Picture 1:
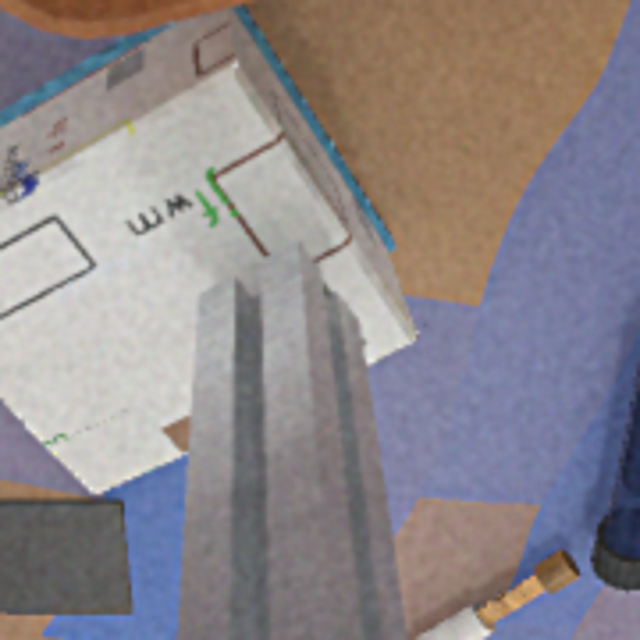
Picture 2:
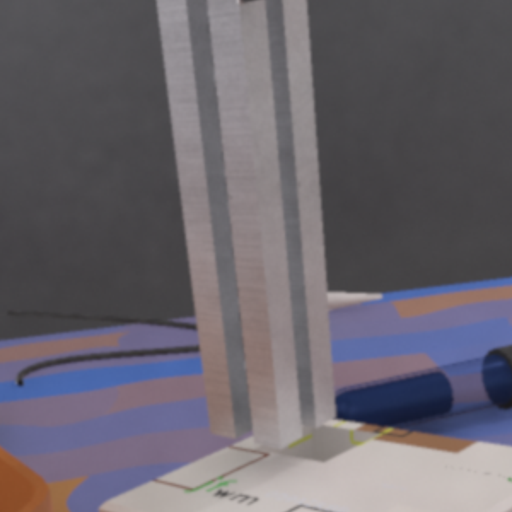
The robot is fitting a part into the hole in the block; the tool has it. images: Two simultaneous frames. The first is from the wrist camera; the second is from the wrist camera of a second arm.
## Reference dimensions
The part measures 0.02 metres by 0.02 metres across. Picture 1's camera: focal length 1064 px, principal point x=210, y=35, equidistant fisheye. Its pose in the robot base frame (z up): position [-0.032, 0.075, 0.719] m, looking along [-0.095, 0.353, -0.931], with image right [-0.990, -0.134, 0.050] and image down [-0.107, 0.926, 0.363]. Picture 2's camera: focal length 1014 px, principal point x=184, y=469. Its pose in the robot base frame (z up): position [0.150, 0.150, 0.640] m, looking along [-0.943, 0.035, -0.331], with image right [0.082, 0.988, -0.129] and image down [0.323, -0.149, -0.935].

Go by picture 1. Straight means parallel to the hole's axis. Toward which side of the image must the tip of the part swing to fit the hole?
Left
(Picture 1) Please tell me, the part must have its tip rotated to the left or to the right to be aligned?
To the left.
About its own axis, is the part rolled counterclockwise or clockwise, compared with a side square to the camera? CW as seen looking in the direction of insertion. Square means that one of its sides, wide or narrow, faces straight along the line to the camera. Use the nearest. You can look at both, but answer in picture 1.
counterclockwise
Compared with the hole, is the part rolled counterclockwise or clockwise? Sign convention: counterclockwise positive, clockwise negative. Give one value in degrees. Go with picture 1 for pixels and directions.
3
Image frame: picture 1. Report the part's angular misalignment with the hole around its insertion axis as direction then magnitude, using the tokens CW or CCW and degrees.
CCW 3
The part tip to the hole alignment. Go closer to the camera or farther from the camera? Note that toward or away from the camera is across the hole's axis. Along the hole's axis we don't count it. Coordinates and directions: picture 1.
farther
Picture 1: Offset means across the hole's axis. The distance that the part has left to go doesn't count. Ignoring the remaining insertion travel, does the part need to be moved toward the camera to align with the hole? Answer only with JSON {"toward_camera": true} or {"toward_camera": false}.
{"toward_camera": false}
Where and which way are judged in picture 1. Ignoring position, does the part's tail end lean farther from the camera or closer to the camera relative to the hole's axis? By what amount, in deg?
closer, 2°
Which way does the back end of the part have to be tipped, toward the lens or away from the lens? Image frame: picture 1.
Away from the lens
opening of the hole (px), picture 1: x=292, y=333
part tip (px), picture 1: x=279, y=308
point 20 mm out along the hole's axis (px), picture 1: x=305, y=404
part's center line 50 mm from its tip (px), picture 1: x=290, y=519
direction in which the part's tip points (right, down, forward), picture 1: [0.03, -0.35, 0.94]
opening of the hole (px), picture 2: x=317, y=441
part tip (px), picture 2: x=273, y=425
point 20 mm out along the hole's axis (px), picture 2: x=309, y=357
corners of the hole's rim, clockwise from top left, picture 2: x=253, y=449, x=310, y=422, x=381, y=434, x=324, y=462
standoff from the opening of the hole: 7.1 mm
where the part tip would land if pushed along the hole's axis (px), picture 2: x=276, y=454
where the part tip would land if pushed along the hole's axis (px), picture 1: x=275, y=284
